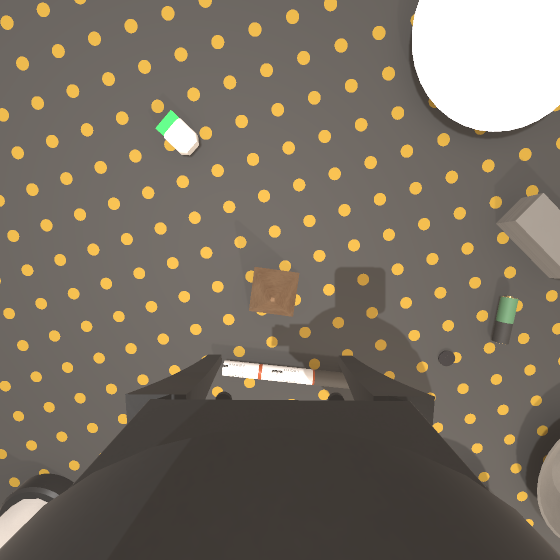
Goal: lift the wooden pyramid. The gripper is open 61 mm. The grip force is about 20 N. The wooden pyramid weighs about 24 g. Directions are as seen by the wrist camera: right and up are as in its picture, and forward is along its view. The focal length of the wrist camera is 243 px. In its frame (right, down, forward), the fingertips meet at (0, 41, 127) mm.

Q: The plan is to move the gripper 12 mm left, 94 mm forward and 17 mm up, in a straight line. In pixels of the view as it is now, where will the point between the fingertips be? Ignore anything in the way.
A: (266, 306)

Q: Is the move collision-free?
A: Yes.
